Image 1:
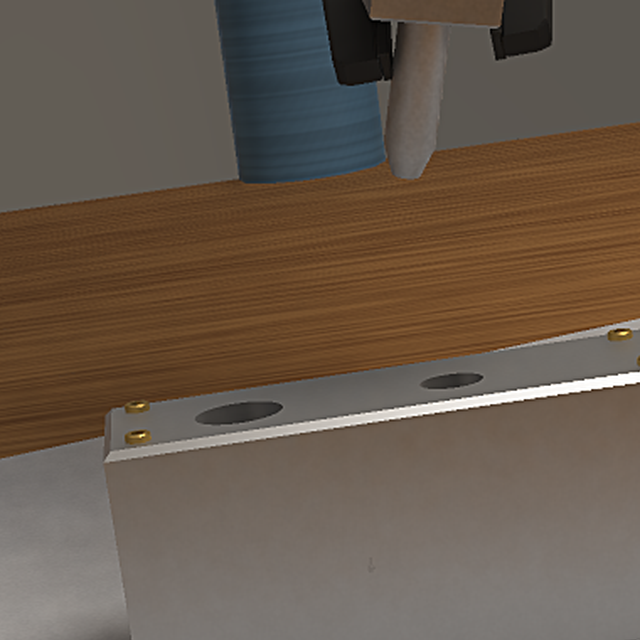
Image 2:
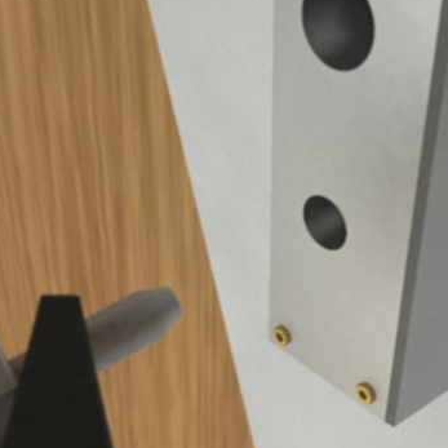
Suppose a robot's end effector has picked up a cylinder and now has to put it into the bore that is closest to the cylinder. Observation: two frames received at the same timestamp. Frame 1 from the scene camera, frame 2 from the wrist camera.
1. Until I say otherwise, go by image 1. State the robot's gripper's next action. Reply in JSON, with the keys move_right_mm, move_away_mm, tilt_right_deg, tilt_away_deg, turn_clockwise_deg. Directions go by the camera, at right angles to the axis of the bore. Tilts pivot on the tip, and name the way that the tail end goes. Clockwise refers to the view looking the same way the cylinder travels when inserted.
{"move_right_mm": 3.0, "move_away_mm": -1.7, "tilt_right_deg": -14, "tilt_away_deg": 11, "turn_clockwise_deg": 0}
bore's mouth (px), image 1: (451, 381)
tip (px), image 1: (405, 174)
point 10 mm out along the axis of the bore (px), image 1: (443, 318)
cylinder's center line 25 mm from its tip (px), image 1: (425, 13)
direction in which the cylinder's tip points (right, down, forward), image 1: [-0.08, 0.91, 0.41]
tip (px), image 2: (174, 299)
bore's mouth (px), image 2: (324, 223)
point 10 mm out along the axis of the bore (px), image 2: (278, 247)
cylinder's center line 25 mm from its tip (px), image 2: (24, 382)
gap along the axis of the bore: 32.6 mm
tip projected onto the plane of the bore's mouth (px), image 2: (334, 213)
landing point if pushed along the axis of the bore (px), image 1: (431, 380)
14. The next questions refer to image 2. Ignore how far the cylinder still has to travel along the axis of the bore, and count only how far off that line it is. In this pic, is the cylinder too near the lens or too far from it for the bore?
Too near
